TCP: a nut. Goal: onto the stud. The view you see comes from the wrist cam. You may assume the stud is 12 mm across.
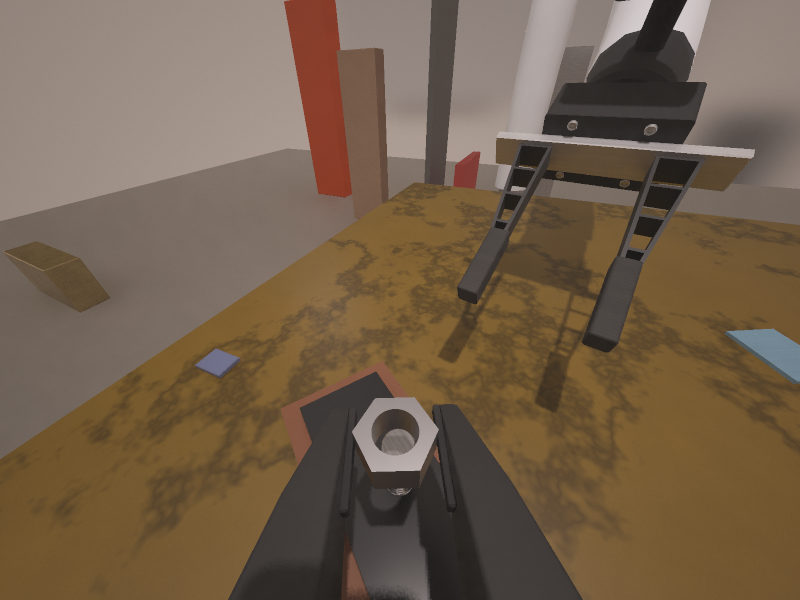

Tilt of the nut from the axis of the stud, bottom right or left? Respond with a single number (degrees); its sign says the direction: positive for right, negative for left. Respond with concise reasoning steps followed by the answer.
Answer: Bottom at x=396, y=449
10 mm back along its center line: x=395, y=431
If it were straight, that would be at x=395, y=431
The difference has a component of 0.2 px left
At about 3.91 px/mm, that's 0.2 / 3.91 = 0.1 mm
Its top leans asin(0.1 / 10) = 1° that way, so its bottom points right
Answer: 1

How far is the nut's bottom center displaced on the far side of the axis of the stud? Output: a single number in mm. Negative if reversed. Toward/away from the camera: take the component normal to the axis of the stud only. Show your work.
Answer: Bottom at x=396, y=449, stud at x=398, y=444
Gap along the axis ≈ 18.7 mm
Pushed straight on, it lands at x=397, y=478
Its miss has a component of 34.1 px towards the camera
Scale that way ≈ 3.16 px/mm
Offset = 34.1 / 3.16 = 10.8 mm
Answer: -10.8

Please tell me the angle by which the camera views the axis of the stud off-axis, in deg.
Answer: 26°

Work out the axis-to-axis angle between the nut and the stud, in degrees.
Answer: 0°
